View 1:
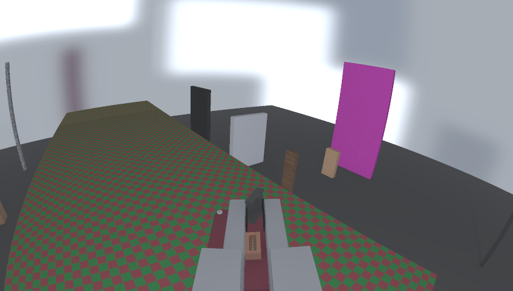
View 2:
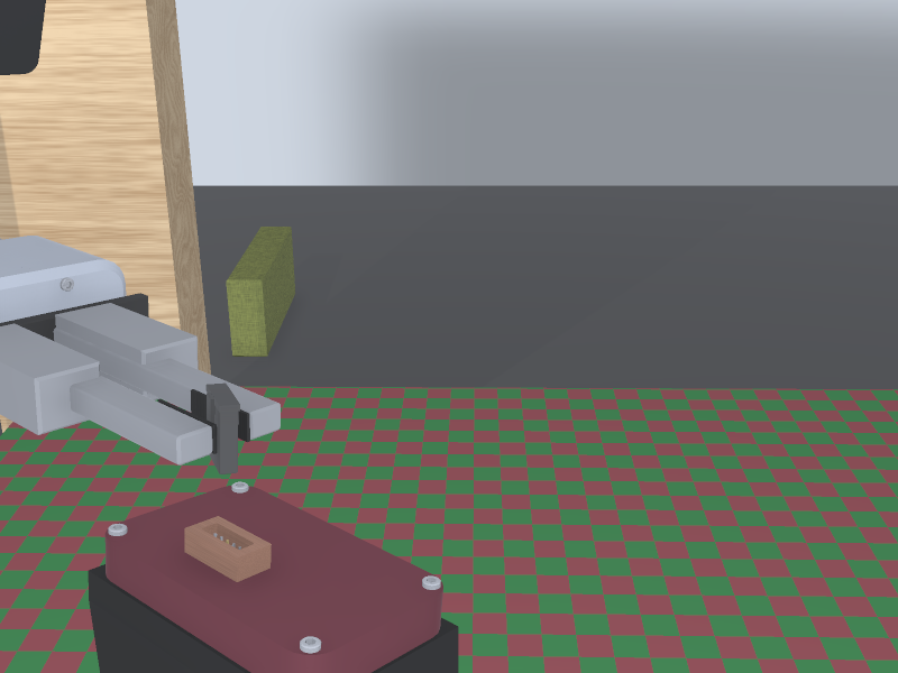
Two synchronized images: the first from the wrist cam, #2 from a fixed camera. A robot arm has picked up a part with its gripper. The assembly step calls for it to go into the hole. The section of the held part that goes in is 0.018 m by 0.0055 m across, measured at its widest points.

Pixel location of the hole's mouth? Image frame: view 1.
(252, 242)
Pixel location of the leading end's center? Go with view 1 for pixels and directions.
(256, 217)
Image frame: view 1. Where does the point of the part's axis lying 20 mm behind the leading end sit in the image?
(254, 196)
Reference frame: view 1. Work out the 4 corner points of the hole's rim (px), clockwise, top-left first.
(249, 235), (256, 234), (256, 250), (248, 250)
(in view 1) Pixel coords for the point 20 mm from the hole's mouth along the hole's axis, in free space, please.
(251, 225)
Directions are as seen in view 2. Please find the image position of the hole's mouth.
(227, 536)
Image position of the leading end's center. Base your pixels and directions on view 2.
(222, 462)
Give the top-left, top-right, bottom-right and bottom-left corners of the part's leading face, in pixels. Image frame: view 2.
(207, 452), (225, 450), (238, 473), (219, 475)
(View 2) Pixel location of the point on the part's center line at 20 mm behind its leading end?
(222, 399)
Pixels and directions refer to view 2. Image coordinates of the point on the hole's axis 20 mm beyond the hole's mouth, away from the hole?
(228, 477)
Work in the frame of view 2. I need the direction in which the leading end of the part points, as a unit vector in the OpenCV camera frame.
[-0.06, 0.96, 0.28]
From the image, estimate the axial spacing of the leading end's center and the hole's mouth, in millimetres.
26.8 mm
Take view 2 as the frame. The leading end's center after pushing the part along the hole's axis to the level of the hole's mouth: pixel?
(221, 543)
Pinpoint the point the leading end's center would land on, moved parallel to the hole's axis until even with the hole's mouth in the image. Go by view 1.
(257, 240)
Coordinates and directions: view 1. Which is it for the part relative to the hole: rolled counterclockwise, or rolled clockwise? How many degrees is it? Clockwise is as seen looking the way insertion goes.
Clockwise, 27 degrees
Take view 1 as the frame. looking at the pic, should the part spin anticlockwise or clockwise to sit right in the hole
anticlockwise
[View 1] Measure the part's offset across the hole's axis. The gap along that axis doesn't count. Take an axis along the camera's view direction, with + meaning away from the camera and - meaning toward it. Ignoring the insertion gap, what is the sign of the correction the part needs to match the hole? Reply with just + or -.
-
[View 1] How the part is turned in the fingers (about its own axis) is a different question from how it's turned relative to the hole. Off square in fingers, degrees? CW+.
+27°
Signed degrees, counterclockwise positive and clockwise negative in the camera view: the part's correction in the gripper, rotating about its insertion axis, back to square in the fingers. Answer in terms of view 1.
27°
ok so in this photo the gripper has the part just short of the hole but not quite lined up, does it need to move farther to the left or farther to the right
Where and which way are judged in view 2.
farther to the right
